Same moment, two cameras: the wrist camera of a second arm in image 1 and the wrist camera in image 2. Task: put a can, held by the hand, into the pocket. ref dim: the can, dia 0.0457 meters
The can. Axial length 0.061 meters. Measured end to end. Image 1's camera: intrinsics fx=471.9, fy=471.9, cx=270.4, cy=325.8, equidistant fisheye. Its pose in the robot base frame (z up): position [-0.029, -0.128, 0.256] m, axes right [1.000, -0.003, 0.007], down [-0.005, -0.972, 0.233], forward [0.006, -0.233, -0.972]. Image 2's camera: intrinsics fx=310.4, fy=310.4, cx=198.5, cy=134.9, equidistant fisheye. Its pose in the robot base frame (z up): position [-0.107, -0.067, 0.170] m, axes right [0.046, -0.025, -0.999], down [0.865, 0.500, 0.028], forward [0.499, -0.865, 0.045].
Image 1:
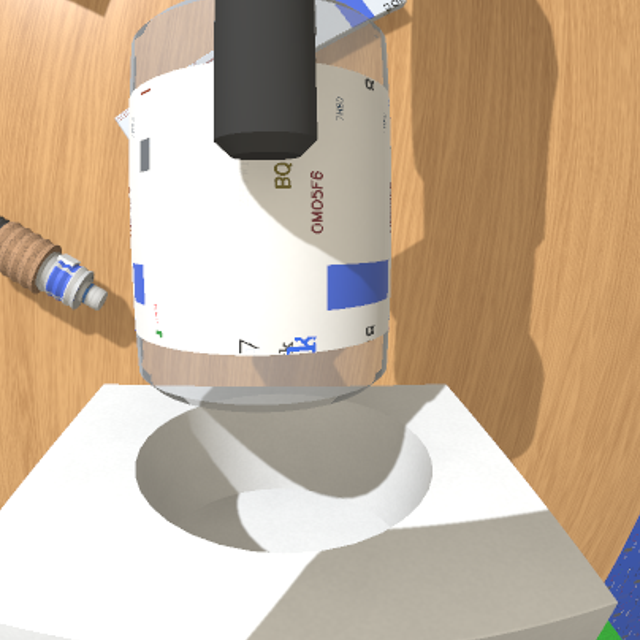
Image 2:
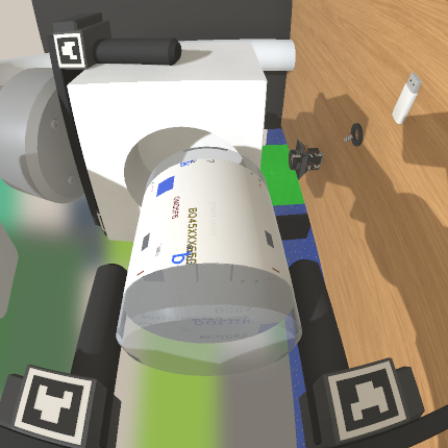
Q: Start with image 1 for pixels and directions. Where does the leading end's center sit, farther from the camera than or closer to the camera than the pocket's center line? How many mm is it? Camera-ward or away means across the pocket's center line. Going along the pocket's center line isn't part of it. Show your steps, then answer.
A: Image 1: leading end at (263, 369), pocket at (283, 452)
Image 2: leading end at (206, 195), pocket at (185, 182)
Let g be the gap along the axis, d the offset away from image 1's camera, and s the offset to the right in image 1
s ≈ -3.8 mm
In image 1 it looks 15.5 mm out along the axis: 0.86 g + 0.51 d + 0.01 s = 15.5
In image 2 it looks 8.7 mm across the axis (right is positive): 0.98 d + 0.18 s = 8.7
Solving: g = 12.4 mm, d = 9.6 mm
=> farther, 9.6 mm
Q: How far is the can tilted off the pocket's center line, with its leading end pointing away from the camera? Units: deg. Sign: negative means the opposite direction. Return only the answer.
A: -3
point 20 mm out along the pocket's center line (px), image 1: (284, 346)
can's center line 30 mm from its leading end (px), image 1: (260, 206)
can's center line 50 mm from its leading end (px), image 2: (208, 315)
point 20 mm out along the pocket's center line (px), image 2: (179, 215)
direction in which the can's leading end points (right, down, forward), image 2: [0.01, -0.49, 0.87]
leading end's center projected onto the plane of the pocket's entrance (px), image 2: (207, 175)
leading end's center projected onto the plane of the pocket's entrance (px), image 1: (263, 428)
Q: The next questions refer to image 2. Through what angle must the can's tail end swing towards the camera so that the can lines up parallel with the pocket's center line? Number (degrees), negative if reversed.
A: -1
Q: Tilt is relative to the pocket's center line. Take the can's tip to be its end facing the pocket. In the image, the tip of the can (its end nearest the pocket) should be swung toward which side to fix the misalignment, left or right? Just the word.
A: right
